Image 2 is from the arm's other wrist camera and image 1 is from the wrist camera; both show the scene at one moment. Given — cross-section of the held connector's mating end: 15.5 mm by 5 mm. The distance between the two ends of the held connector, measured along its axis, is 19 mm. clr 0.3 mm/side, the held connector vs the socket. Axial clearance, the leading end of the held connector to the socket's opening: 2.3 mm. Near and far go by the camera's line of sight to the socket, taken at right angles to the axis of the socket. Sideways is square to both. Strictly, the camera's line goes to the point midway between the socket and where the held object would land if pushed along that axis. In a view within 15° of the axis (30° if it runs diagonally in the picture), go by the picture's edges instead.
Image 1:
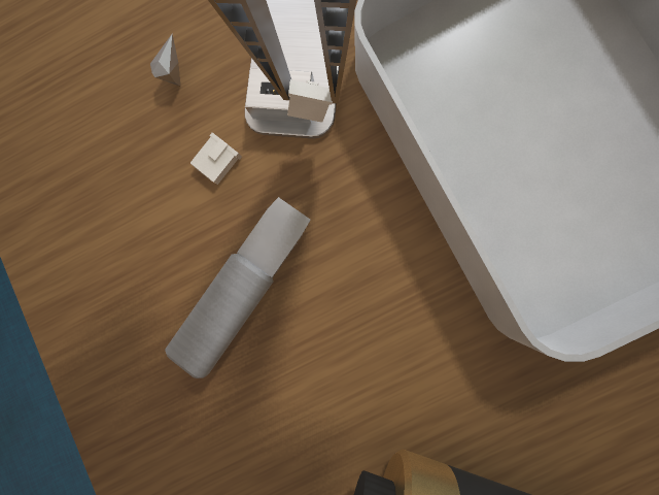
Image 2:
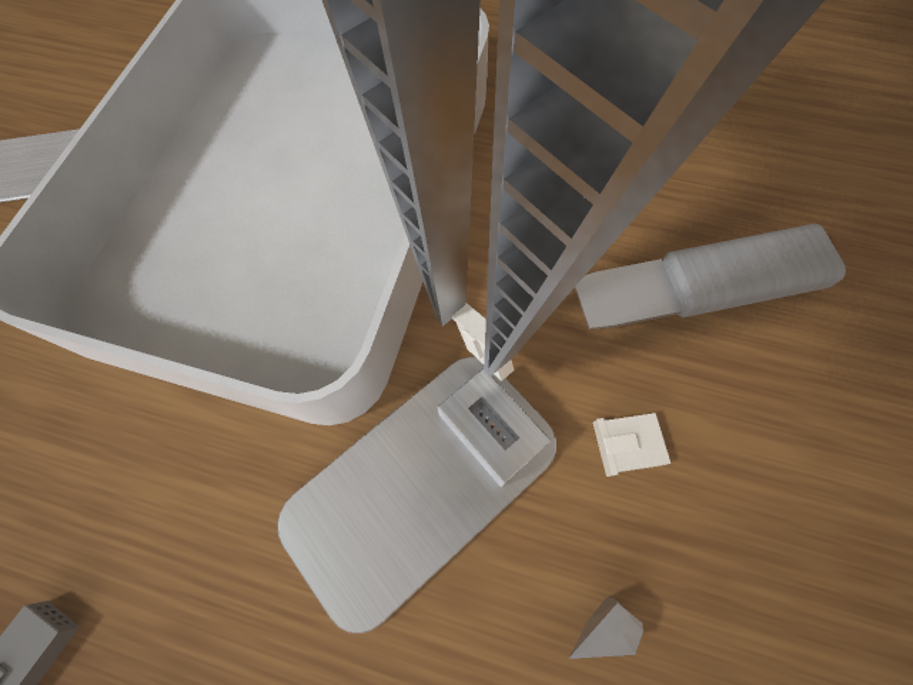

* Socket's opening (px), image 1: x=278, y=88
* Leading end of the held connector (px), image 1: x=305, y=113
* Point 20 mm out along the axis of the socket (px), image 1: x=265, y=61
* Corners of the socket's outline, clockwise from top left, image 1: x=261, y=81, x=296, y=83, x=294, y=96, x=259, y=93
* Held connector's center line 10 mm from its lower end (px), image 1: x=308, y=102
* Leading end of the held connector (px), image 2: x=490, y=359
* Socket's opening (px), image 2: x=493, y=422
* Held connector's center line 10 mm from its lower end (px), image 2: x=484, y=342
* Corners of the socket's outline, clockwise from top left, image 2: x=467, y=408, x=482, y=396, x=519, y=437, x=505, y=450
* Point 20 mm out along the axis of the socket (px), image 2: x=497, y=406
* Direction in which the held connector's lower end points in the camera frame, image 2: [0.23, 0.51, 0.83]
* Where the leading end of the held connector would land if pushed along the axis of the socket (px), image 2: x=490, y=362
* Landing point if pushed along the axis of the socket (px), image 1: x=306, y=116
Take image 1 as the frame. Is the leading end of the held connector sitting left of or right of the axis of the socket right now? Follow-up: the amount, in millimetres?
Right, 7.3 mm
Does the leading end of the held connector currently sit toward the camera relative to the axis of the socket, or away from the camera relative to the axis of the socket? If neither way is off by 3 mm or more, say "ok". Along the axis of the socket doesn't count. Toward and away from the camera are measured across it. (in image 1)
Toward
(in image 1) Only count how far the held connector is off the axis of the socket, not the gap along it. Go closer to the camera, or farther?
Farther.
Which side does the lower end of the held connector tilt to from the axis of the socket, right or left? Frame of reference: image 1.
Left
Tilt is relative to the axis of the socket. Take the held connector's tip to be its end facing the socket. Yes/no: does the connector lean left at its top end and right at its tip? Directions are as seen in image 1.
no
